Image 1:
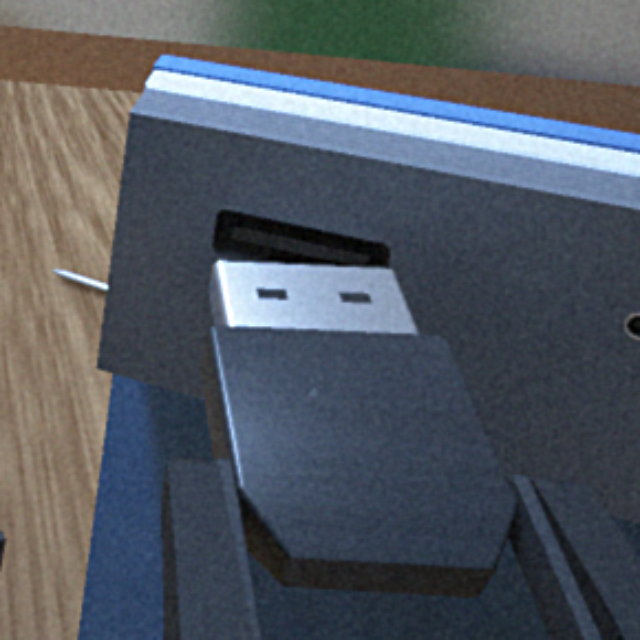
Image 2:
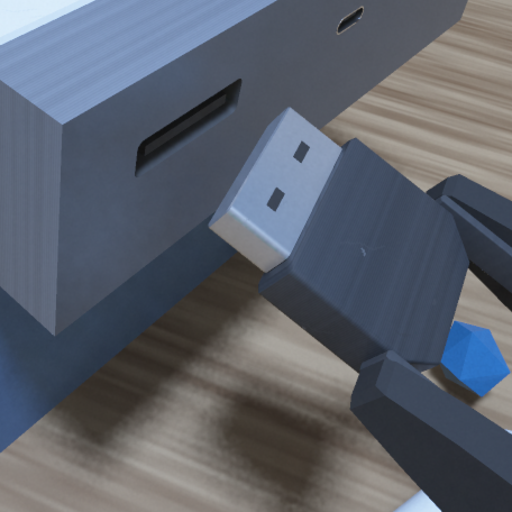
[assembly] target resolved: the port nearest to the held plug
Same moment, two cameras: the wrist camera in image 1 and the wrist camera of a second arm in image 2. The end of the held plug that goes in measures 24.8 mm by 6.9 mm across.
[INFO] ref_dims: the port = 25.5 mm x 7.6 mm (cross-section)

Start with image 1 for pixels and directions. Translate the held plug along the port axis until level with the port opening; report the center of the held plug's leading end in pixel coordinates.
(298, 247)
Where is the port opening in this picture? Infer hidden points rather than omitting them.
(298, 249)
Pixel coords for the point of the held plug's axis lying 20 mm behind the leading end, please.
(339, 418)
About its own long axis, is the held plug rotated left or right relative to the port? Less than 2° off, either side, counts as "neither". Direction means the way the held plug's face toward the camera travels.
neither
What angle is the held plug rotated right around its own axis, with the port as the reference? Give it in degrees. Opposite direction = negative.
-1
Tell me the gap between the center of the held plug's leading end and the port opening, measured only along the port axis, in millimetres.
11.9
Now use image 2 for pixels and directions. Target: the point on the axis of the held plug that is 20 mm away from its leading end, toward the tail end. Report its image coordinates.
(352, 245)
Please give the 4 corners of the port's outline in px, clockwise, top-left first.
(138, 143), (243, 75), (236, 110), (133, 180)
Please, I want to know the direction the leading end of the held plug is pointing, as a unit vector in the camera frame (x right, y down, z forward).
[-0.78, -0.62, 0.01]
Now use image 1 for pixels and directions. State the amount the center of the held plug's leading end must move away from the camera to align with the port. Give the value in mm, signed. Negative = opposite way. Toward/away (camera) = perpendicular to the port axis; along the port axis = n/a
0.3
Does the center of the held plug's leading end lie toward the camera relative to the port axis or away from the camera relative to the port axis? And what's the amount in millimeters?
0.3 mm toward
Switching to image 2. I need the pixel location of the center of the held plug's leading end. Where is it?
(249, 163)
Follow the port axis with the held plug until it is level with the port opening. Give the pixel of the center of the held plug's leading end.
(190, 125)
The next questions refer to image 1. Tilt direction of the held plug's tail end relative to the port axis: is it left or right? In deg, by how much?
12° right
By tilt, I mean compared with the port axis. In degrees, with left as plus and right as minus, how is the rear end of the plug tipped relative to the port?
-12°
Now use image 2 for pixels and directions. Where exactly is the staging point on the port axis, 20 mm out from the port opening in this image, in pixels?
(293, 192)
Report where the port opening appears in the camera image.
(190, 126)
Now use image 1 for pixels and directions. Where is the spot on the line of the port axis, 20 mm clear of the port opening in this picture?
(300, 308)
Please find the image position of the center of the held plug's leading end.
(299, 280)
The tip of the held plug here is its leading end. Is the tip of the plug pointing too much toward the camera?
Yes
